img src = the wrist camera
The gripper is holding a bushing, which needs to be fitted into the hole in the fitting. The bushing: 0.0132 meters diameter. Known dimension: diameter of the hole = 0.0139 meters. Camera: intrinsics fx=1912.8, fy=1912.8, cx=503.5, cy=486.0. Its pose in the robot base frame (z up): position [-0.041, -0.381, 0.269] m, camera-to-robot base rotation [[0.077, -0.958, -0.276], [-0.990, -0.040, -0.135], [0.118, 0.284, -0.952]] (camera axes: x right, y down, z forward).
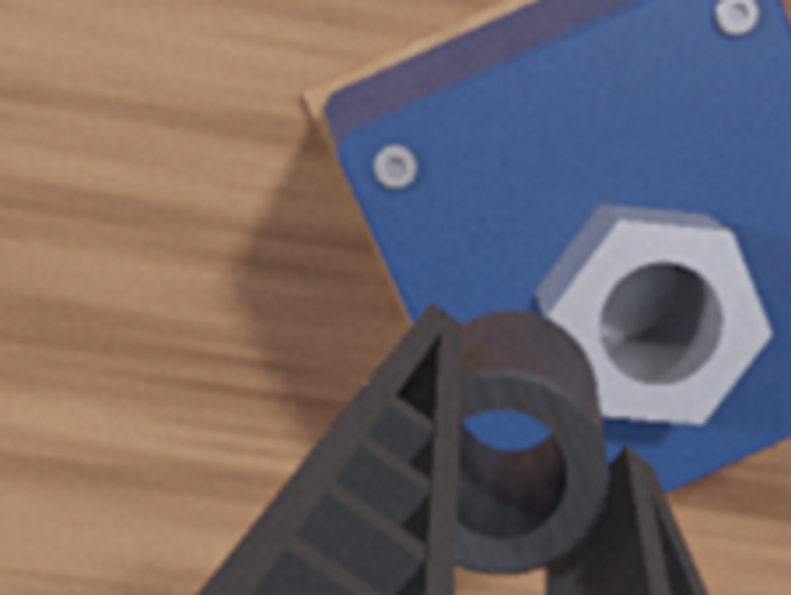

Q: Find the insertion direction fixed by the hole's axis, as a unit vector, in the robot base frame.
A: [0.00, 0.00, -1.00]
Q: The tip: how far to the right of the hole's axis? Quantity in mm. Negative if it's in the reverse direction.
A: -24.5
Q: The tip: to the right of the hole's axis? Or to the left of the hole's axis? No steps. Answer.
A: Left
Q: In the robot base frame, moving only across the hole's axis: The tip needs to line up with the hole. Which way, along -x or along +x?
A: -x
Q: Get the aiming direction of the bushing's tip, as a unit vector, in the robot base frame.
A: [-0.05, -0.15, -0.99]
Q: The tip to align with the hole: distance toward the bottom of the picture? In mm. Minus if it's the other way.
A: 8.3
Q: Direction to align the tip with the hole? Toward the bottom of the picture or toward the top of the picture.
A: Down
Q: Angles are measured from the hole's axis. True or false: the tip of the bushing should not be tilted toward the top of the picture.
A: False
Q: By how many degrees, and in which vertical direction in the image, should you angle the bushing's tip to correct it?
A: 3° up
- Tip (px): (511, 397)
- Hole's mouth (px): (661, 324)
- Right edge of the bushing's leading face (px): (598, 396)
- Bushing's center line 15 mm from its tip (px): (506, 437)
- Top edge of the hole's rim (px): (663, 261)
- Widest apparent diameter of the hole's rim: 128 px
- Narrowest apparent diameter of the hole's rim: 121 px
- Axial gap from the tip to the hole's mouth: 64.1 mm
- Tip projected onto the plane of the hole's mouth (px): (438, 253)
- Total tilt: 9°
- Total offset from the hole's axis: 25.9 mm
